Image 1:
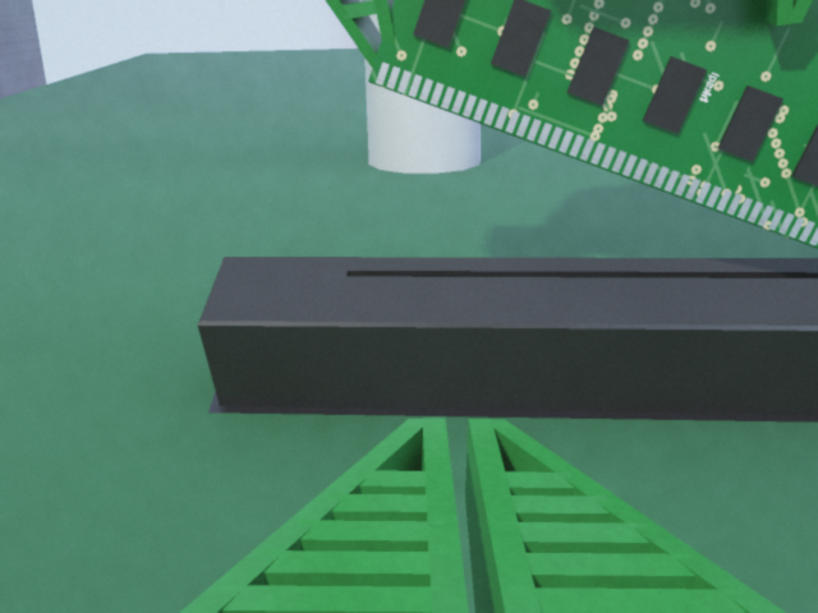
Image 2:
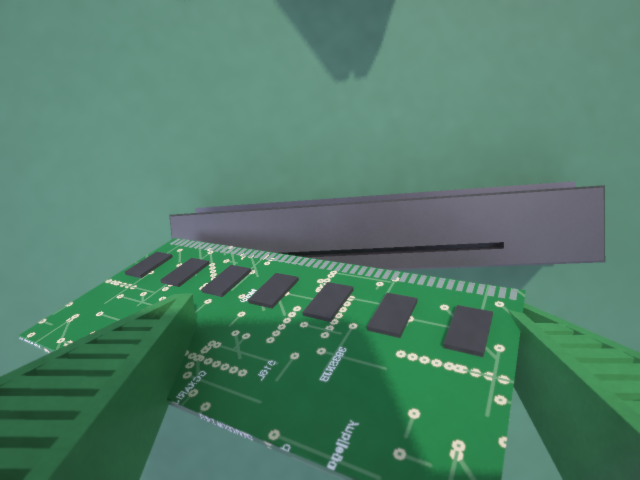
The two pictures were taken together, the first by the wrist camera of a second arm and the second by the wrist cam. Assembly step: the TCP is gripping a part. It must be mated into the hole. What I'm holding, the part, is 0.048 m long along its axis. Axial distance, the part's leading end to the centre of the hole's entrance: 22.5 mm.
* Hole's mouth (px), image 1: (596, 274)
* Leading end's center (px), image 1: (629, 178)
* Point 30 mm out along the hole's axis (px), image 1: (615, 137)
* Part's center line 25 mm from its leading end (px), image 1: (692, 39)
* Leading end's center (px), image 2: (311, 260)
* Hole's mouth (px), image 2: (335, 253)
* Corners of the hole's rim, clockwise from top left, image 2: (194, 256), (495, 242), (495, 249), (194, 262)
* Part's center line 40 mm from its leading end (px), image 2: (205, 371)
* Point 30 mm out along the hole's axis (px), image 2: (318, 269)
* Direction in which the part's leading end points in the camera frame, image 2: [0.46, -0.46, 0.76]
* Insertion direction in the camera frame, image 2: [0.17, -0.10, 0.98]
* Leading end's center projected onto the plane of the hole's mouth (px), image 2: (324, 249)
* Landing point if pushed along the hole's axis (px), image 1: (613, 278)
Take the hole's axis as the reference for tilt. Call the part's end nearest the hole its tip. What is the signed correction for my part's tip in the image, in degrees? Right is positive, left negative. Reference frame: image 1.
15°
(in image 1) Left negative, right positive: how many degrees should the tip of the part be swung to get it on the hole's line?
15°
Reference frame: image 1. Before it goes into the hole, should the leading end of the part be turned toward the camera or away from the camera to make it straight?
away
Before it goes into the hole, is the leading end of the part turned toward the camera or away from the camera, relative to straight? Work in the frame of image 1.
toward
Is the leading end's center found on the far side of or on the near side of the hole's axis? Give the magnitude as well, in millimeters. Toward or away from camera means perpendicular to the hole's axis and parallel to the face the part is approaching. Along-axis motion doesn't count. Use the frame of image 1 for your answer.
Near side, 0.5 mm
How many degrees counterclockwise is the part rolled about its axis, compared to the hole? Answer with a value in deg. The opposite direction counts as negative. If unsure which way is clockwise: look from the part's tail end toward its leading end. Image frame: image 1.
-4
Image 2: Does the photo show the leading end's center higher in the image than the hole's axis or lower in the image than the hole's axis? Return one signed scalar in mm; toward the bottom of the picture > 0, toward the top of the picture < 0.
-1.0
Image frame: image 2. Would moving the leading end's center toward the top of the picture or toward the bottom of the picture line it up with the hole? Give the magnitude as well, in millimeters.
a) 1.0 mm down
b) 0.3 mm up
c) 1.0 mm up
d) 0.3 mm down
a
